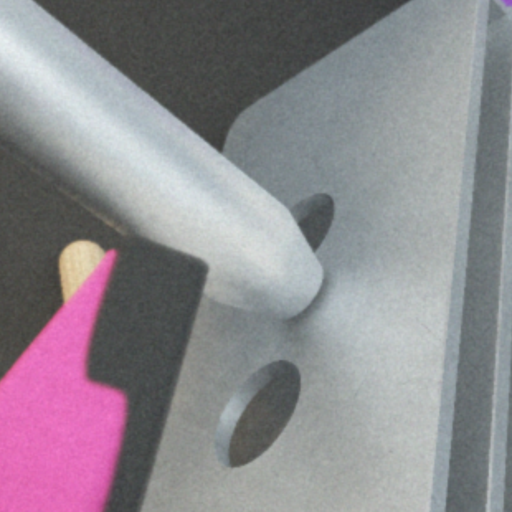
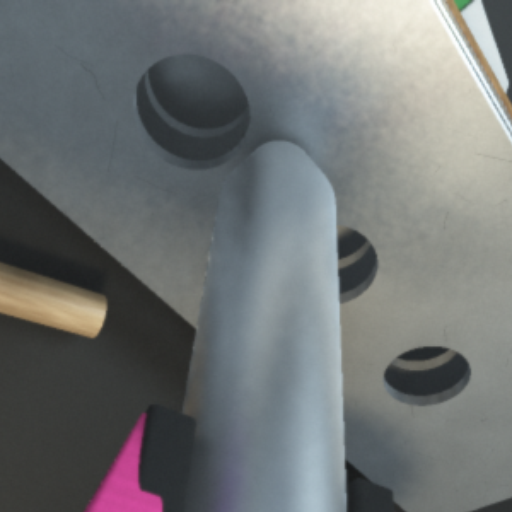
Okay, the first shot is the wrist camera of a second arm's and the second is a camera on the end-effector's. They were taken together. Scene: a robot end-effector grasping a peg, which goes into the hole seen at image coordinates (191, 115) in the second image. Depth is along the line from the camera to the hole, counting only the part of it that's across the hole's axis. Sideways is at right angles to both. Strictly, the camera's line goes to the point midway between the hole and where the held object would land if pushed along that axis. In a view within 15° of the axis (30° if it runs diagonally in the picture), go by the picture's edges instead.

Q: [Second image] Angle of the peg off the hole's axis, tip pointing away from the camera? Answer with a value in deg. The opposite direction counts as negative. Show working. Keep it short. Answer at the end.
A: Tip at (279, 171)
50 mm back along its center line: (268, 328)
If it were straight, that would be at (268, 328)
The difference has a component of 0.0 px closer to the camera
At about 4.56 px/mm, that's 0.0 / 4.56 = 0.0 mm
Its rear end leans asin(0.0 / 50) = 0° that way
Final answer: 0
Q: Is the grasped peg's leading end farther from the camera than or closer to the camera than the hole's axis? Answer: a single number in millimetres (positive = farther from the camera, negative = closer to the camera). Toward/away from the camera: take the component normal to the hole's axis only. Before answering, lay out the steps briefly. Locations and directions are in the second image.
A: The second image: tip at (279, 171), hole at (191, 115)
The first image: tip at (298, 290), hole at (295, 236)
Let g be the gap along the axis, d the offset away from the second image's camera, and s the offset to the right in the second image
s ≈ 19.8 mm
In the second image it looks 5.0 mm out along the axis: 0.45 g + 0.88 d - 0.13 s = 5.0
In the first image it looks -7.6 mm out along the axis: 0.9 g + 0.01 d - 0.44 s = -7.6
Solving: g = 1.1 mm, d = 8.0 mm
Final answer: 8.0
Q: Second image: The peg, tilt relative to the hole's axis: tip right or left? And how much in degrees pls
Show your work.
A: Tip at (279, 171)
50 mm back along its center line: (268, 328)
If it were straight, that would be at (268, 328)
The difference has a component of 0.0 px left
At about 6.02 px/mm, that's 0.0 / 6.02 = 0.0 mm
Its rear end leans asin(0.0 / 50) = 0° that way
Final answer: 0°
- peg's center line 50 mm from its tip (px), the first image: (106, 143)
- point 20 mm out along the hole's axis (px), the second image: (178, 166)
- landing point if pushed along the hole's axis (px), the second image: (279, 168)
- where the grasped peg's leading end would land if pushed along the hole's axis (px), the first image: (302, 294)
